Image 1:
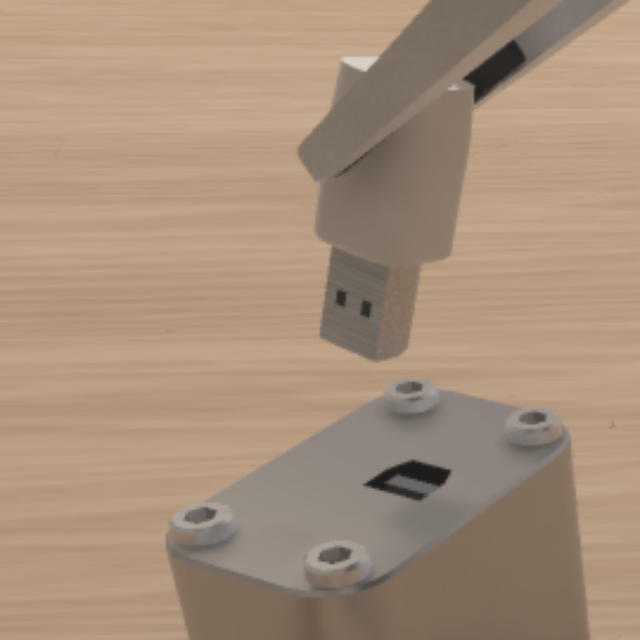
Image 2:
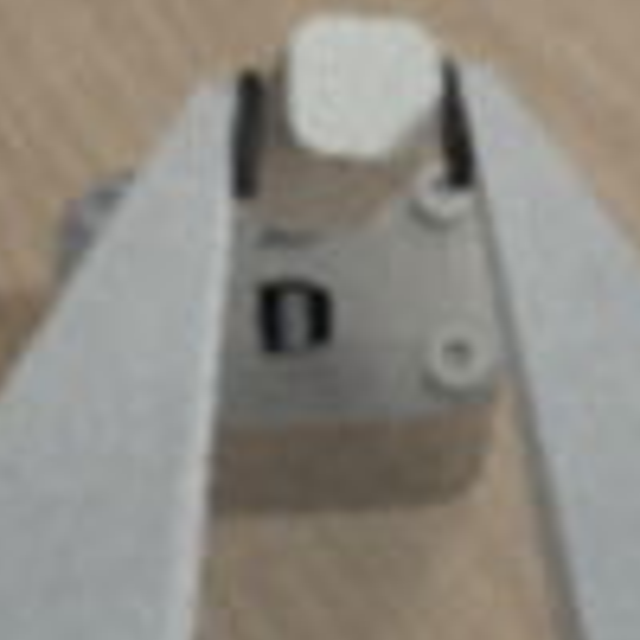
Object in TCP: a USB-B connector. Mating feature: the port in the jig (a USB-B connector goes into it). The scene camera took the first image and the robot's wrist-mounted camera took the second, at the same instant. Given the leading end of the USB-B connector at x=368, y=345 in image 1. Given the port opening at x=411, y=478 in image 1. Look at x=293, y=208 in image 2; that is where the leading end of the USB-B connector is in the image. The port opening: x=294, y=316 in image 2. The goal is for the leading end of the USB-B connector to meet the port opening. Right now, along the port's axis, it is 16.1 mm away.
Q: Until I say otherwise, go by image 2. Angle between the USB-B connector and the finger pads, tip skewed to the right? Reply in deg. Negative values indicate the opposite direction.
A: -13
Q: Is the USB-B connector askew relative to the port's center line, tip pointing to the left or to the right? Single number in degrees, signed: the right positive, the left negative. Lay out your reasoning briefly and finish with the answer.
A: Tip at x=293, y=208
30 mm back along its center line: x=362, y=92
If it were straight, that would be at x=273, y=34
The difference has a component of 80.5 px to the right
At about 12.61 px/mm, that's 80.5 / 12.61 = 6.4 mm
Its back end leans asin(6.4 / 30) = 12° that way, so its tip points to the left
=> -12
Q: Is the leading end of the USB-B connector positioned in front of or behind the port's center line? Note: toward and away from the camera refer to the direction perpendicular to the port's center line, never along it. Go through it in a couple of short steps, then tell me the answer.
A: Image 2: tip at x=293, y=208, port at x=294, y=316
Image 1: tip at x=368, y=345, port at x=411, y=478
Let g be the gap along the axis, d the offset away from image 2's camera, and s the offset to the right in image 2
s ≈ 1.2 mm
In image 2 it looks 10.2 mm out along the axis: 0.41 g + 0.91 d - 0.01 s = 10.2
In image 1 it looks 15.8 mm out along the axis: 0.88 g + 0.29 d + 0.37 s = 15.8
Solving: g = 16.1 mm, d = 3.9 mm
=> Behind
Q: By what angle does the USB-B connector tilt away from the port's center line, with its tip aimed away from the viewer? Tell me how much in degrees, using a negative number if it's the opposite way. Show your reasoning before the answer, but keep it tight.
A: Tip at x=293, y=208
30 mm back along its center line: x=362, y=92
If it were straight, that would be at x=273, y=34
The difference has a component of 60.1 px toward the viewer
At about 10.6 px/mm, that's 60.1 / 10.6 = 5.7 mm
Its back end leans asin(5.7 / 30) = 11° that way, so its tip points away from the viewer
=> 11
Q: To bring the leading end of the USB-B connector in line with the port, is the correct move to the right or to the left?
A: Left
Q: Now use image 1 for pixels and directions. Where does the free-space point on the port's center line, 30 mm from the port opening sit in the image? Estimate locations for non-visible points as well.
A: x=374, y=239
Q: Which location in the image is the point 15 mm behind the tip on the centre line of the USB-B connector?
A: x=386, y=220
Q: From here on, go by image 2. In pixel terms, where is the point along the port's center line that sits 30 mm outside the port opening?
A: x=276, y=177
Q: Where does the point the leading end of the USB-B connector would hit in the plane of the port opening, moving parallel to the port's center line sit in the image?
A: x=301, y=279
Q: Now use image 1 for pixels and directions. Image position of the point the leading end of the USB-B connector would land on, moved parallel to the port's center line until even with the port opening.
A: x=388, y=468
